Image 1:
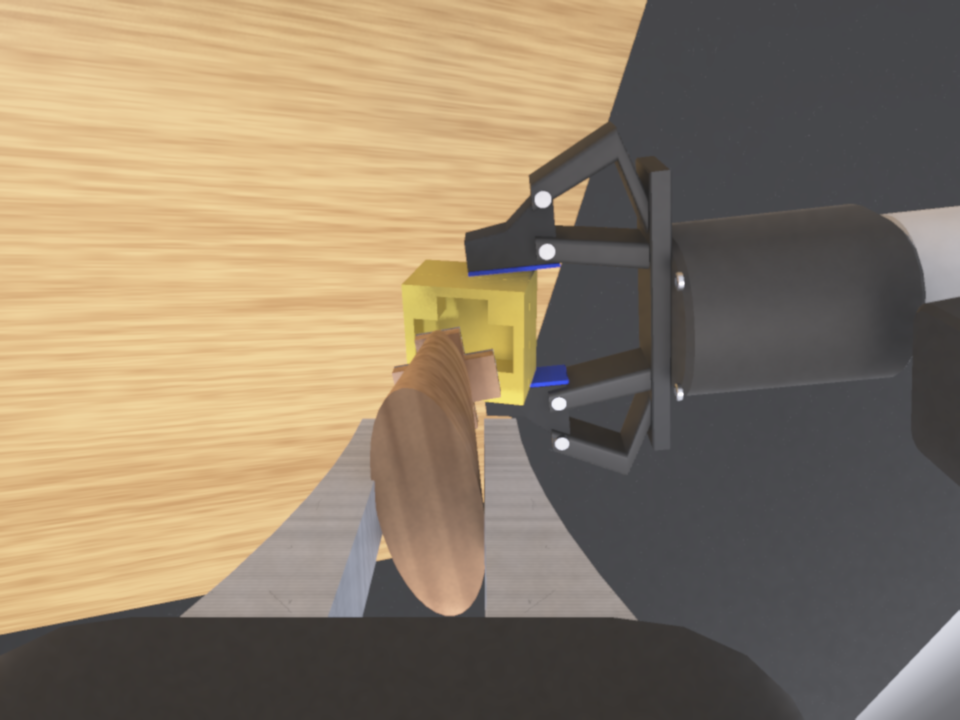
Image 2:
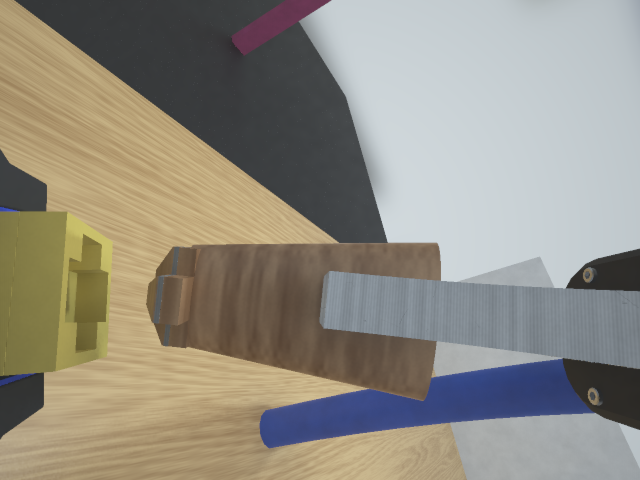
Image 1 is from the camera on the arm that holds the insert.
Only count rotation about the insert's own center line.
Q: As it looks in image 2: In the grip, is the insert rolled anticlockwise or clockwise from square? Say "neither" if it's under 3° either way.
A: Anticlockwise
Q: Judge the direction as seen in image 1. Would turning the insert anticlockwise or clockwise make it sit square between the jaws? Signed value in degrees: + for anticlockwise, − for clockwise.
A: -10.5
